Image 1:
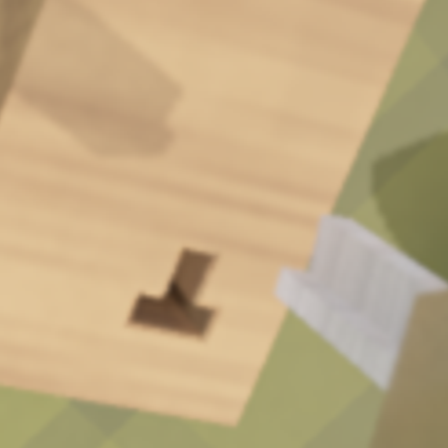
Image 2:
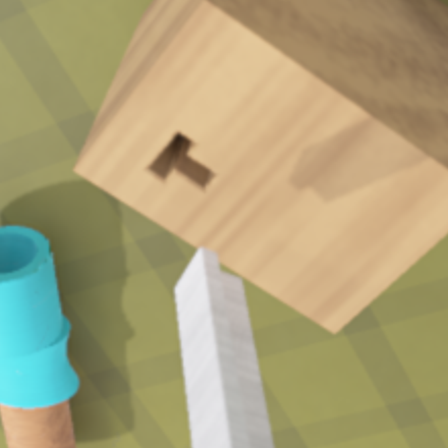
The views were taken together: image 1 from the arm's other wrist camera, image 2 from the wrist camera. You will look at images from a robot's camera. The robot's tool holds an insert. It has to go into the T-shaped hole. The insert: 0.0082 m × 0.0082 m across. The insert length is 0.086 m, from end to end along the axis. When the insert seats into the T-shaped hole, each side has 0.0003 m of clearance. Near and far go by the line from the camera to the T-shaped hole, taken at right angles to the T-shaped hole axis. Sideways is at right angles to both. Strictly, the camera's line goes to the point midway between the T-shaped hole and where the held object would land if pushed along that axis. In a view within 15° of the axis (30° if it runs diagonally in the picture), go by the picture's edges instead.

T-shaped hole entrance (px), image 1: (183, 292)
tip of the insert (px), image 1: (325, 259)
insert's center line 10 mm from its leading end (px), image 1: (361, 286)
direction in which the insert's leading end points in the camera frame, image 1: [-0.28, -0.22, 0.93]
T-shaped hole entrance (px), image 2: (186, 167)
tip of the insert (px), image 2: (212, 276)
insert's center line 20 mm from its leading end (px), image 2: (226, 367)
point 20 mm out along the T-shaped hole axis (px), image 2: (160, 251)
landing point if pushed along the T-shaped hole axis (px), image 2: (224, 228)
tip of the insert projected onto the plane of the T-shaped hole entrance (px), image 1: (275, 205)
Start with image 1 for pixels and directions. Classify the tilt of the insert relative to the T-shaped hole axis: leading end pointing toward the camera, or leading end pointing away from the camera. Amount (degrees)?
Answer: 14.9° away
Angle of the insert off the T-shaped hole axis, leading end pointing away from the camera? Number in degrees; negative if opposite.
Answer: +14.9
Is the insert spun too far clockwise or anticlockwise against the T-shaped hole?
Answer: anticlockwise
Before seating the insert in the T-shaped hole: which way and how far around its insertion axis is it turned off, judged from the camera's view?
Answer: counterclockwise 6.0°
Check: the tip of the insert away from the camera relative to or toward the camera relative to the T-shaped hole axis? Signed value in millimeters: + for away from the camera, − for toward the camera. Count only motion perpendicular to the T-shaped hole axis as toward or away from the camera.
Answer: -1
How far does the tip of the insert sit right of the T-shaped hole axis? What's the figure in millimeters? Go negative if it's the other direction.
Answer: +12
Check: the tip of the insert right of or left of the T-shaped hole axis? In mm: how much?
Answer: 12 mm right
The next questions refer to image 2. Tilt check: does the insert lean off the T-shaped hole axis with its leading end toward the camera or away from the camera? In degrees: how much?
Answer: 7.0° away
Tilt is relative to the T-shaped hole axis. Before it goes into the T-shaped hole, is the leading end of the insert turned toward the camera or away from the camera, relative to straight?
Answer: away
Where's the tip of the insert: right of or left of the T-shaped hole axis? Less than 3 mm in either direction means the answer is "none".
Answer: right
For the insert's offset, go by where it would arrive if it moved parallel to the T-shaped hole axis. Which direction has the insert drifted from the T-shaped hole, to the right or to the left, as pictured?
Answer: It has drifted to the right.
